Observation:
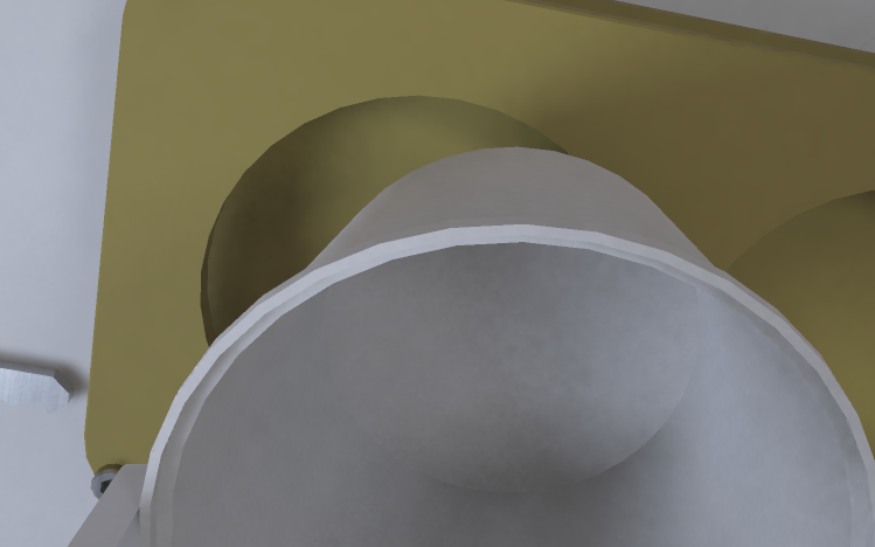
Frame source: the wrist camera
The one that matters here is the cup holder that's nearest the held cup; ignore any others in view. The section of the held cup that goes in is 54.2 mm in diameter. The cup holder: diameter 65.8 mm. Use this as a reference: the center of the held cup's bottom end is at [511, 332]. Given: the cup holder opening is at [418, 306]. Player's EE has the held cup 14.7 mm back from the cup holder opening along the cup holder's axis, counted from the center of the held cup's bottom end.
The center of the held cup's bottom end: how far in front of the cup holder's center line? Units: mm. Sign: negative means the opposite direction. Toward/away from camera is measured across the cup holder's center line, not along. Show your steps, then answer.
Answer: Leading end at [511, 332], cup holder at [418, 306]
Gap along the axis ≈ 14.7 mm
Pushed straight in, it lands at [506, 289]
Its miss has a component of 14.8 px toward the viewer
Scale that way ≈ 6.01 px/mm
Offset = 14.8 / 6.01 = 2.5 mm
So: 2.5
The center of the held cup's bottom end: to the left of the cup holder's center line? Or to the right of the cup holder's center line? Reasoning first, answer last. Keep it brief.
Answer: Leading end at [511, 332], cup holder at [418, 306]
Gap along the axis ≈ 14.7 mm
Pushed straight in, it lands at [506, 289]
Its miss has a component of 88.2 px to the right
Scale that way ≈ 6.55 px/mm
Offset = 88.2 / 6.55 = 13.5 mm
So: right
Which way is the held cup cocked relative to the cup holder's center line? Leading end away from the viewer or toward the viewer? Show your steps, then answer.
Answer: If it were straight, the held cup would be seen about 26° from end-on
It's seen about 28° from end-on
Its tail end leans 28 - 26 = 2° away from the viewer, so its leading end points toward the viewer
So: toward
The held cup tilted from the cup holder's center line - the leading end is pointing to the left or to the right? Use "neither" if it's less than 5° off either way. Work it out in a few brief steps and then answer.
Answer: Leading end at [511, 332]
30 mm back along its center line: [511, 457]
If it were straight, that would be at [524, 448]
The difference has a component of 13.1 px to the left
At about 8.85 px/mm, that's 13.1 / 8.85 = 1.5 mm
Its tail end leans asin(1.5 / 30) = 3° that way, so its leading end points to the right
So: neither
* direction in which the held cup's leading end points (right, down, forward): [0.00, -0.35, 0.94]
